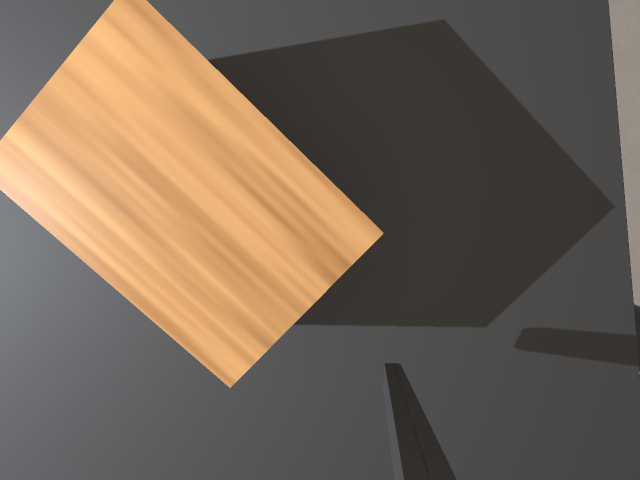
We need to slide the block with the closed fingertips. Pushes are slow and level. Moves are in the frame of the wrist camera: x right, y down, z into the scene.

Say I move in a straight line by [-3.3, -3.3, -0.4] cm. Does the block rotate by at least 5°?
No

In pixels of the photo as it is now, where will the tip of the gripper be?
[288, 274]

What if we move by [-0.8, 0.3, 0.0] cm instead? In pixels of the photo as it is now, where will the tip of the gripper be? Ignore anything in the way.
[365, 381]

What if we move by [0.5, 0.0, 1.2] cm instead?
[397, 359]
